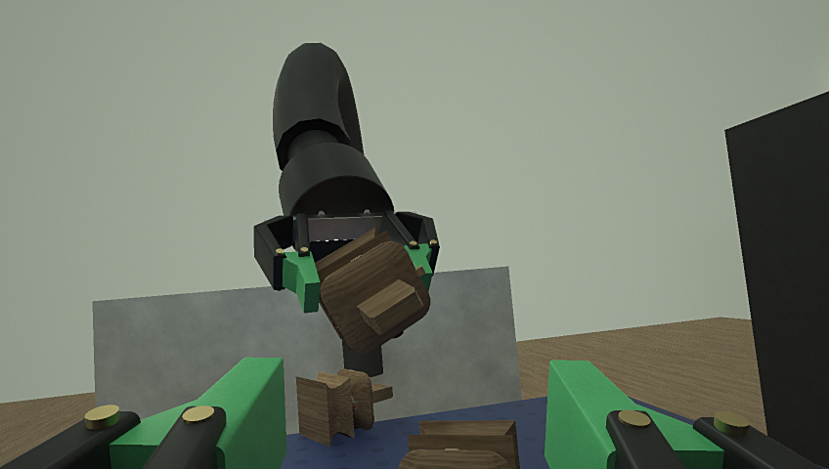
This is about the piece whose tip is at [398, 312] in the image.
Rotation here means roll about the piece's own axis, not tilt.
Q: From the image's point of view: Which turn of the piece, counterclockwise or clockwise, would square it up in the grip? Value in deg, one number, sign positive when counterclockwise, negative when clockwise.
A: -27
